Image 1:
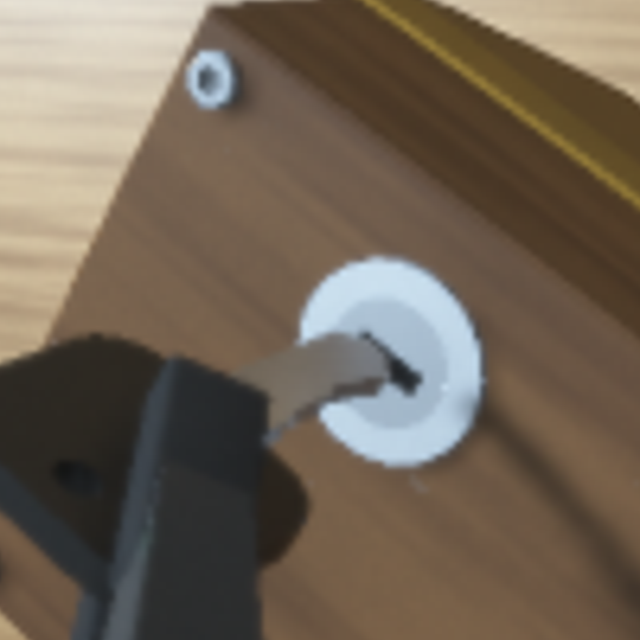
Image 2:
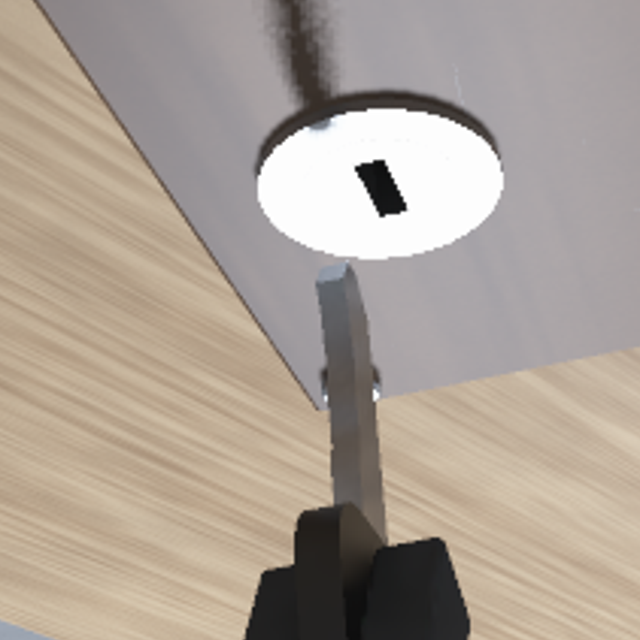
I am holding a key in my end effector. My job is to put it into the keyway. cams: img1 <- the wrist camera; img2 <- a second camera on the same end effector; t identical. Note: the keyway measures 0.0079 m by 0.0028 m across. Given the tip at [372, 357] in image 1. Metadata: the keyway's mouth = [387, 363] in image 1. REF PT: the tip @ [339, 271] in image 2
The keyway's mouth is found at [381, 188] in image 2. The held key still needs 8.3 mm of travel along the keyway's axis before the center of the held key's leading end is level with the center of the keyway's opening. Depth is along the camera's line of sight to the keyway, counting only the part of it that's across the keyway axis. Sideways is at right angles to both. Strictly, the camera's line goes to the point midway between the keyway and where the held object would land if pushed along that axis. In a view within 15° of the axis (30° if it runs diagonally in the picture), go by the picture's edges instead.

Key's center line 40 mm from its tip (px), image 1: [111, 476]
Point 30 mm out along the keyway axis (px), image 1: [216, 443]
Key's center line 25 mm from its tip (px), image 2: [361, 538]
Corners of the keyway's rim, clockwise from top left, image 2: [352, 164], [384, 157], [409, 211], [379, 217]
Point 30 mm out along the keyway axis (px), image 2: [411, 497]
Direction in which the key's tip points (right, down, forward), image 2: [-0.14, -0.90, 0.42]
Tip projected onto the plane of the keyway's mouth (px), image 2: [332, 191]
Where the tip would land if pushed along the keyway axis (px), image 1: [414, 338]

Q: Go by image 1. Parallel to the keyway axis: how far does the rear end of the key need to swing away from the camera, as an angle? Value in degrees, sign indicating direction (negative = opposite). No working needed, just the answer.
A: 0.0

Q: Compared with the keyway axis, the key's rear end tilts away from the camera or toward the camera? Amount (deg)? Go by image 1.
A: 0.0°

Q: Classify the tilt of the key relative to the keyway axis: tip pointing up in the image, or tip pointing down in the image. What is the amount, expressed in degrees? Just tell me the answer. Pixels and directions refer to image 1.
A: 0.0°

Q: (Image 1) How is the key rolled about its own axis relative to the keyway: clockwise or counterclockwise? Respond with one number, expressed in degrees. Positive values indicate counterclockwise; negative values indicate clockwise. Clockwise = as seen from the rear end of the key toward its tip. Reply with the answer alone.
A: 0.0

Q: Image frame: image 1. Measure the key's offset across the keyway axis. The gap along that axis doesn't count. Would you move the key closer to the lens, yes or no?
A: No

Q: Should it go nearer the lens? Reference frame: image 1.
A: No
